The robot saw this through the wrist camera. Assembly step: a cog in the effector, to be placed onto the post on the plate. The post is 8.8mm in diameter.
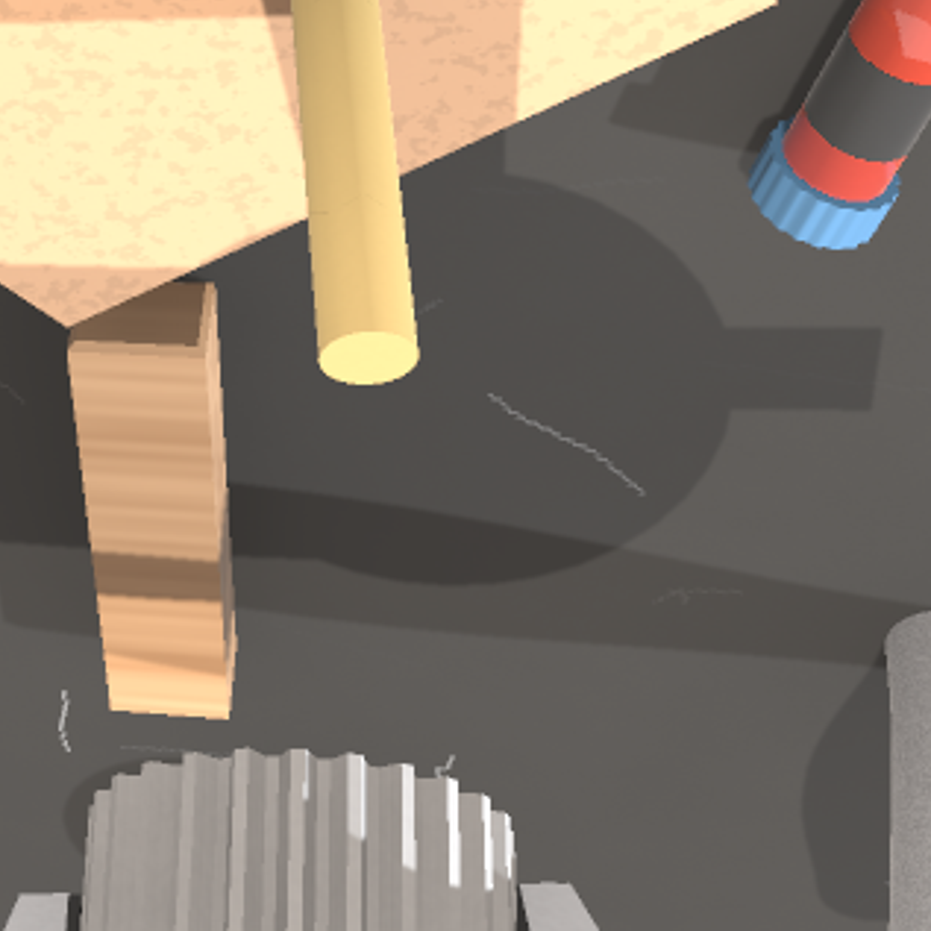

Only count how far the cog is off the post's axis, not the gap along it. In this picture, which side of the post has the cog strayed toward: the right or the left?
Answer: It has strayed toward the left.
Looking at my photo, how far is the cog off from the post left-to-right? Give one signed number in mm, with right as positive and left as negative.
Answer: -8.9 mm
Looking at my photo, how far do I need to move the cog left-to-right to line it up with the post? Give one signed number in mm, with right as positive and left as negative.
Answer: +8.9 mm
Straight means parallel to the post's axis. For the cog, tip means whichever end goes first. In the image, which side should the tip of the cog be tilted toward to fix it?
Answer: Left
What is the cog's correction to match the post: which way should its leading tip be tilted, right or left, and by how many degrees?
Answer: Left, 5 degrees
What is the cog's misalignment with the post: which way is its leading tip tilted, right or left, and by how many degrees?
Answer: Right, 5 degrees
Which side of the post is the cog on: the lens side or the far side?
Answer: the far side
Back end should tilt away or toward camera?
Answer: toward
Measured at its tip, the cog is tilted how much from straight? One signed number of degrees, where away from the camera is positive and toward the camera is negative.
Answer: -2°
